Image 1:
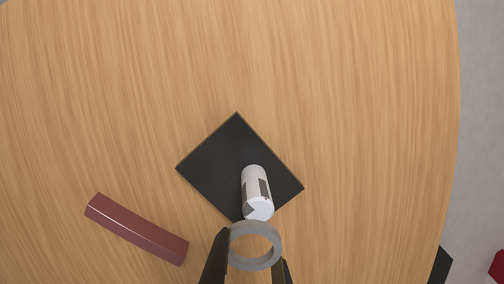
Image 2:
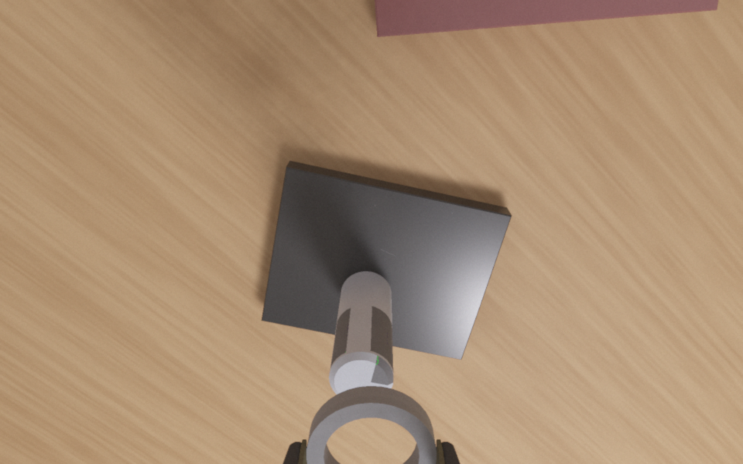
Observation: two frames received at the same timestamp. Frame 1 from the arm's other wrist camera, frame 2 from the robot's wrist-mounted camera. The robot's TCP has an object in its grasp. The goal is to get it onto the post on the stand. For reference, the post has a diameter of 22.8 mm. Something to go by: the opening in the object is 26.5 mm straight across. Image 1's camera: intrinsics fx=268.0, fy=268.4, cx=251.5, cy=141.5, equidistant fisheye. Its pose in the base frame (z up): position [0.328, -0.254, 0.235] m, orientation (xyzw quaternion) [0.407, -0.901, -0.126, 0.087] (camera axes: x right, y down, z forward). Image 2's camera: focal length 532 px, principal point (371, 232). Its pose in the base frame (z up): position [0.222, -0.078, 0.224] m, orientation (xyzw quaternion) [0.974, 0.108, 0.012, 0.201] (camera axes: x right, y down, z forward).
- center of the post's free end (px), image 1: (258, 212)
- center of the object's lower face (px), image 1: (251, 242)
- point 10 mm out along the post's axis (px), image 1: (259, 219)
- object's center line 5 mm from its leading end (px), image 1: (251, 247)
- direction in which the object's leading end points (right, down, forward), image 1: [0.00, -0.34, 0.94]
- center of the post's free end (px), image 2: (361, 382)
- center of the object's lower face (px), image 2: (371, 437)
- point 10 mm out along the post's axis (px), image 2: (359, 402)
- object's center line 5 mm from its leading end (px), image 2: (371, 449)
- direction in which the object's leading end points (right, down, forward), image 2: [0.00, -0.34, 0.94]
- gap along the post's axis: 31.4 mm
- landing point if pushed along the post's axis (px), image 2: (373, 369)
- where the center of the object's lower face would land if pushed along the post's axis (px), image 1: (249, 214)
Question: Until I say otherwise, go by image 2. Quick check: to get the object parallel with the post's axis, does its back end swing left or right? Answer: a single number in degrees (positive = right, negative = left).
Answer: -1
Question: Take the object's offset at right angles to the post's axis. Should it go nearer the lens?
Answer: No
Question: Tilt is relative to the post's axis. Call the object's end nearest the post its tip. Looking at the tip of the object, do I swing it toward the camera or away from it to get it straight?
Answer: Toward
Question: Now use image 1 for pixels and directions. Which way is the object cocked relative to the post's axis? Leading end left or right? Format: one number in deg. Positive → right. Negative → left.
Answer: 3
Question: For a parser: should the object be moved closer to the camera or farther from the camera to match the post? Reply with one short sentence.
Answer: It should be moved closer to the camera.
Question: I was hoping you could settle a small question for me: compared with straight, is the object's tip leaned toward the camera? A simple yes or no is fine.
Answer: Yes
